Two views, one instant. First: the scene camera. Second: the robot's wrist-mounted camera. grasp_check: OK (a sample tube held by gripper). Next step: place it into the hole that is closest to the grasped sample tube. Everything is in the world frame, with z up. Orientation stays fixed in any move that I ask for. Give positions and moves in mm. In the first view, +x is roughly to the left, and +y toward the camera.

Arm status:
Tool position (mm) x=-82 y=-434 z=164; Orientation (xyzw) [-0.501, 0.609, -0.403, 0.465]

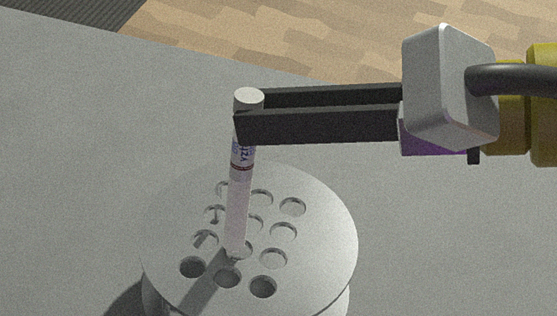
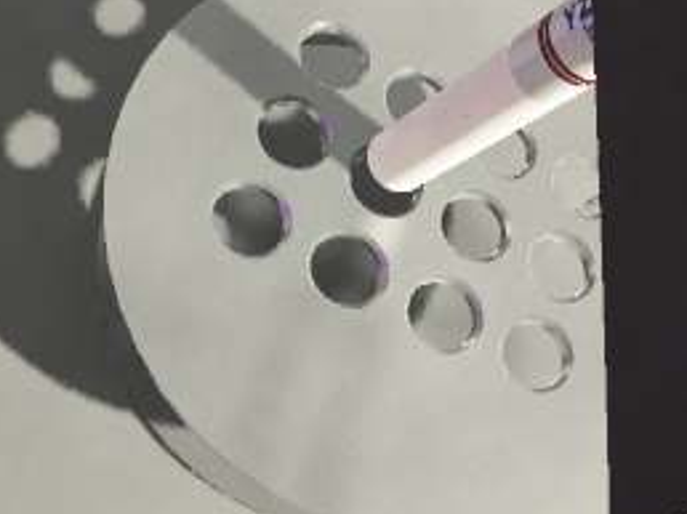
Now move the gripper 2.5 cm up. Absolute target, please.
x=-82 y=-434 z=189

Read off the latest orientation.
[-0.501, 0.609, -0.403, 0.465]

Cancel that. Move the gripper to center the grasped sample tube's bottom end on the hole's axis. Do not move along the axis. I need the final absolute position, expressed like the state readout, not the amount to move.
x=-85 y=-434 z=164
